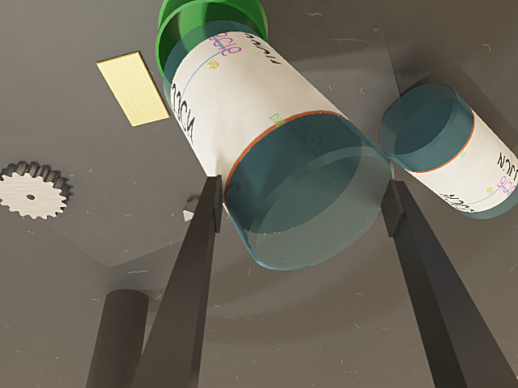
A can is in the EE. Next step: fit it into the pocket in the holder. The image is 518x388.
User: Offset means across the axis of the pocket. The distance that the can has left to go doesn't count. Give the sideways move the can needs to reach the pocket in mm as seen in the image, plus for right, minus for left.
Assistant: -2.1 mm

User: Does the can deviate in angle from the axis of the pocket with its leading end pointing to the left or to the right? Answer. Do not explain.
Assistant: left

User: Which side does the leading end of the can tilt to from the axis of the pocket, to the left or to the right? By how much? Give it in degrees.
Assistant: 20.5° left

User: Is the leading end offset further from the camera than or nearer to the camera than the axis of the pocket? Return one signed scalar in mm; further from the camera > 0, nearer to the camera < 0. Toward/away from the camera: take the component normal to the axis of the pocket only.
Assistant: 0.7

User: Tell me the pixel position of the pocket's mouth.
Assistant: (213,58)

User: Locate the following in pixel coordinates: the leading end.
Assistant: (217,76)

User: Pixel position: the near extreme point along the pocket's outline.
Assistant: (213,2)

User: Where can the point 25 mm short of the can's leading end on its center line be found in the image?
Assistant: (235,100)

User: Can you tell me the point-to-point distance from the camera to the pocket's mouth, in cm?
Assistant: 22.8 cm

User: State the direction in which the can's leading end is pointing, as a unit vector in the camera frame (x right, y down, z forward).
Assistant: [-0.42, -0.65, 0.63]

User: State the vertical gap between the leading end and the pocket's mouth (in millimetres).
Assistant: 18.1

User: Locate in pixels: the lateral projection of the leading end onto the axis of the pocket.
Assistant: (213,74)

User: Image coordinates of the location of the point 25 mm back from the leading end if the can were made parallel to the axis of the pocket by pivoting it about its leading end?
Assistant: (217,102)

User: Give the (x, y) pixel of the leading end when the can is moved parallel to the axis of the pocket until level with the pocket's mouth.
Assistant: (217,60)

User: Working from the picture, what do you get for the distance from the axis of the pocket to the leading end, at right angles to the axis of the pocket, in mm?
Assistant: 2.2

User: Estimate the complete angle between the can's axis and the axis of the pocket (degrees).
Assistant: 20.6
